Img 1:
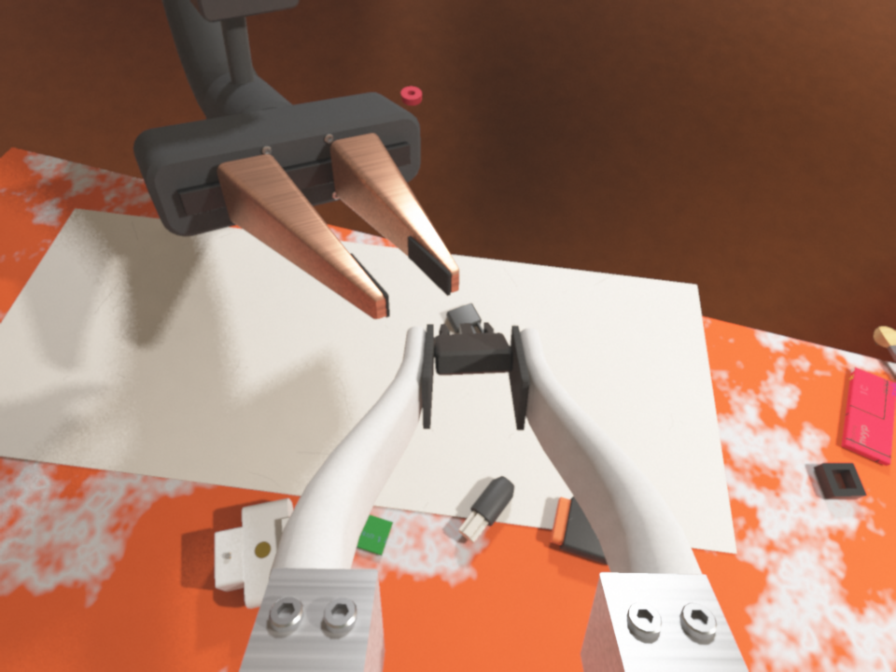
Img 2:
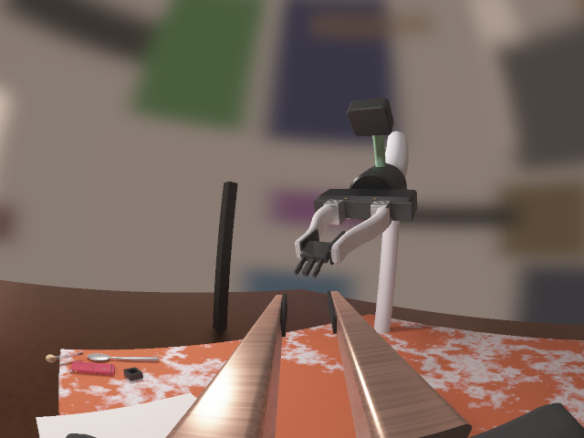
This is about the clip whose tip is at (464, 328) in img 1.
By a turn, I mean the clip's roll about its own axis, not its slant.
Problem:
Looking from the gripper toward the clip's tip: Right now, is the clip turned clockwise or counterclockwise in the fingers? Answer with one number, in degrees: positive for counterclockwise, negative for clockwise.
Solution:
2.3
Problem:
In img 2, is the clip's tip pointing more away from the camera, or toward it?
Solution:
toward
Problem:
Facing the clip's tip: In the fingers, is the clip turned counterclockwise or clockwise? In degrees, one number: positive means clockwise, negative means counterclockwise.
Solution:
2.3
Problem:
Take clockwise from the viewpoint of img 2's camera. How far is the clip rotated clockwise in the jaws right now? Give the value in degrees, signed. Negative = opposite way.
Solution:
2.3
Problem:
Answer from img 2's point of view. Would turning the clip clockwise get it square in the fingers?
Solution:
no
